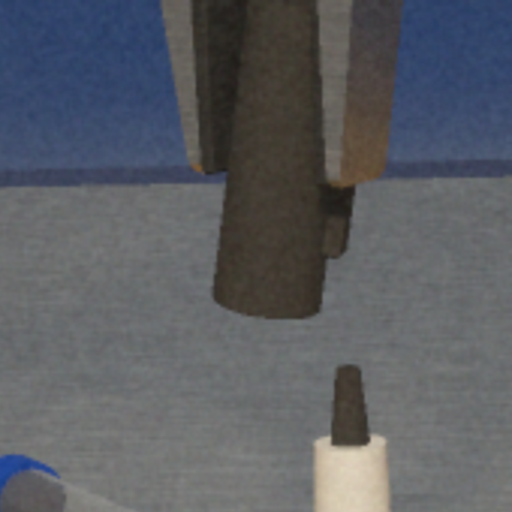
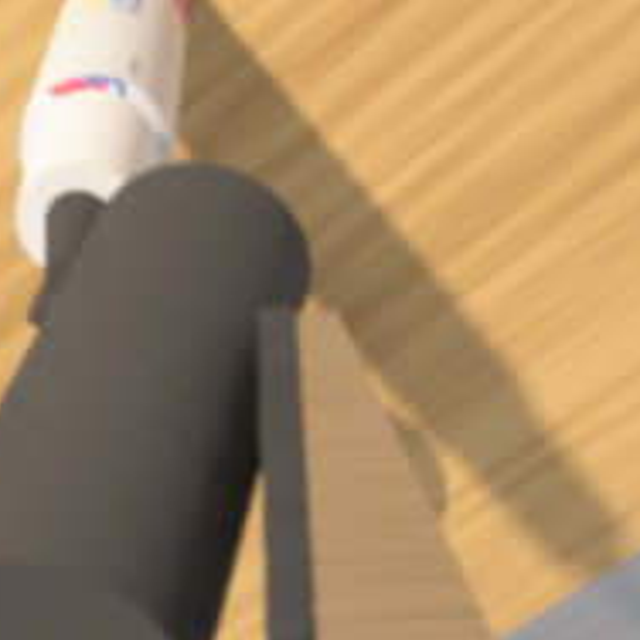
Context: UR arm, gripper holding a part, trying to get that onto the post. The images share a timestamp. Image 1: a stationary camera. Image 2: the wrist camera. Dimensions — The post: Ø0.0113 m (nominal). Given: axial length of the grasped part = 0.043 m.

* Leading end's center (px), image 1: (266, 304)
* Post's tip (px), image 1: (348, 367)
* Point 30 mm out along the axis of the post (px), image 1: (341, 153)
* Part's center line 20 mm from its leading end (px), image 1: (284, 163)
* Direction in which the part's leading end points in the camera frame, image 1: [-0.12, 0.91, 0.39]
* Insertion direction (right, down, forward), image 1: [0.04, 0.94, 0.34]
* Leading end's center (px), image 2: (201, 262)
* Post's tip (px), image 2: (66, 277)
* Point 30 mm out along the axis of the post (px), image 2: (18, 491)
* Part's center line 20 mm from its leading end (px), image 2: (139, 421)
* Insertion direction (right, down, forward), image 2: [0.00, -0.50, 0.87]
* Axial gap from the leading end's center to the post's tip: 9 mm
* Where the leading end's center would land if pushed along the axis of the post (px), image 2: (204, 213)
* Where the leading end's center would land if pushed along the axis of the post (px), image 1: (268, 365)

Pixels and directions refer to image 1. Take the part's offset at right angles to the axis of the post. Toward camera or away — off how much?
3 mm away from the camera.

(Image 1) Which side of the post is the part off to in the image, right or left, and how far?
Left, 11 mm

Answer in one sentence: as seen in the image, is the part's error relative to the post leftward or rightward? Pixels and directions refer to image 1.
Its error is leftward.

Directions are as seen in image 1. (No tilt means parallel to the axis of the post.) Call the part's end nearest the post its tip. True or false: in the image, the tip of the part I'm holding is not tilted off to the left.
False

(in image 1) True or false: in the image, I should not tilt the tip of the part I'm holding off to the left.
True

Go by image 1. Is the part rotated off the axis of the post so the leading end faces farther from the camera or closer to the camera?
Farther

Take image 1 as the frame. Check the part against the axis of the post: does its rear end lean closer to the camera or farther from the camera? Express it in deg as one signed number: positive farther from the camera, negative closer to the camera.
-3

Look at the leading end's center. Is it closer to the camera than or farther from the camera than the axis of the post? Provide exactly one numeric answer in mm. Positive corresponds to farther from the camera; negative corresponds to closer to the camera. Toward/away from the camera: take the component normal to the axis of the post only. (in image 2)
-7

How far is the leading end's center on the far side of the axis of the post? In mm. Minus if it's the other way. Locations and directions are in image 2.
-7

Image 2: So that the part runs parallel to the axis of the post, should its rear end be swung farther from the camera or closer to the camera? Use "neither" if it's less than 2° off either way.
Closer

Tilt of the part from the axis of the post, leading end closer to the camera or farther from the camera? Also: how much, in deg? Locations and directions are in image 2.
5° closer

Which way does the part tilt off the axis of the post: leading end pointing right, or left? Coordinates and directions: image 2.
Right

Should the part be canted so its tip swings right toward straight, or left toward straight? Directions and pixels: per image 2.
Left
